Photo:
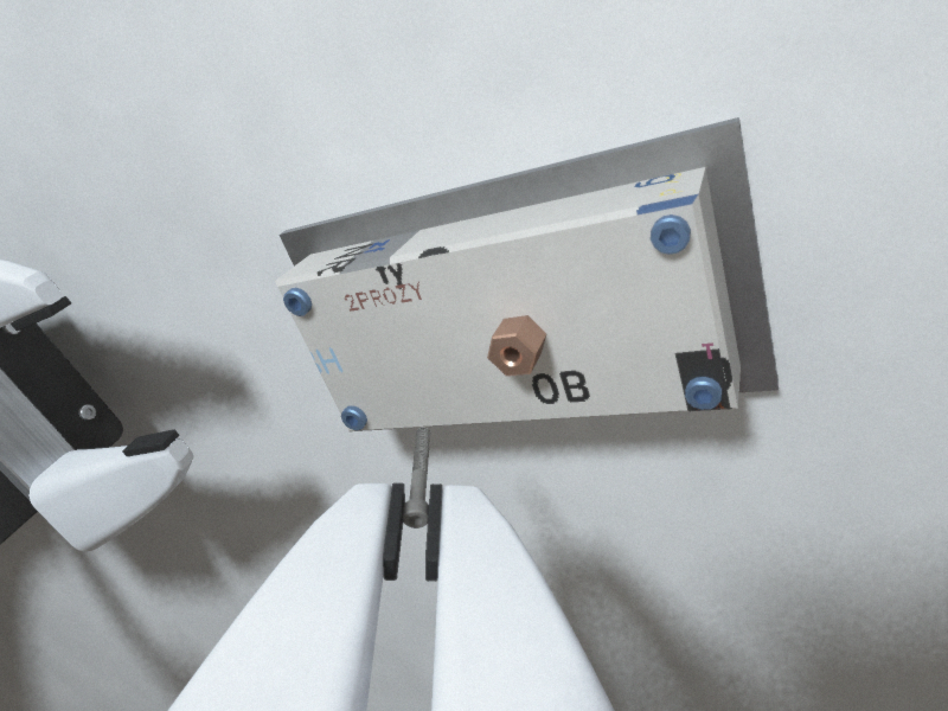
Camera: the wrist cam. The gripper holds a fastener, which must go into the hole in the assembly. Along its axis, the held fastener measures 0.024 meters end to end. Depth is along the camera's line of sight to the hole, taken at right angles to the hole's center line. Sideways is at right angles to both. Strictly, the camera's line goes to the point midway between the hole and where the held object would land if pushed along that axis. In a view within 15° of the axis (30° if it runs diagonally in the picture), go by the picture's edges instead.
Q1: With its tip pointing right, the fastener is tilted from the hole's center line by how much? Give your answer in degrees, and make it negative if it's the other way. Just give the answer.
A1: -19
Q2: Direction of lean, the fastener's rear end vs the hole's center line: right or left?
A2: right
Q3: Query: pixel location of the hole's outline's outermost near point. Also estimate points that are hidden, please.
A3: (514, 350)
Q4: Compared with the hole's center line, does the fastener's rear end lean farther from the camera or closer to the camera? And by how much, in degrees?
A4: 9° closer
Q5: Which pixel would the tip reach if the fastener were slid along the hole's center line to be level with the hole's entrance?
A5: (445, 399)
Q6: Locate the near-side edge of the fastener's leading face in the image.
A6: (426, 426)
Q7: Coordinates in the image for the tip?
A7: (423, 432)
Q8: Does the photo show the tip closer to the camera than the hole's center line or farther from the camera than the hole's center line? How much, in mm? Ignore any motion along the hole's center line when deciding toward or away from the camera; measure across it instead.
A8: 19.4 mm farther
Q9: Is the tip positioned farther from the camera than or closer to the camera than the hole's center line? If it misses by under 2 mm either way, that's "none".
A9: farther
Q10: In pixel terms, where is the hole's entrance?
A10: (510, 356)
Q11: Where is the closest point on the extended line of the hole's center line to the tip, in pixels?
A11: (491, 389)
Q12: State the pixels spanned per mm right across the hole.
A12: 5.0
